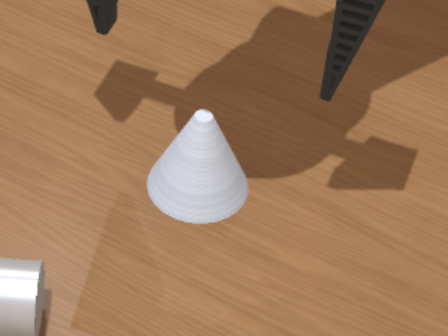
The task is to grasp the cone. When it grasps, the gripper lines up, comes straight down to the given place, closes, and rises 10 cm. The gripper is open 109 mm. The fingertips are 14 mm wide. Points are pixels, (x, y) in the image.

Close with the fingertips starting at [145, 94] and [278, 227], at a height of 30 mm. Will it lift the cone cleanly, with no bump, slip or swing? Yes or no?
Yes
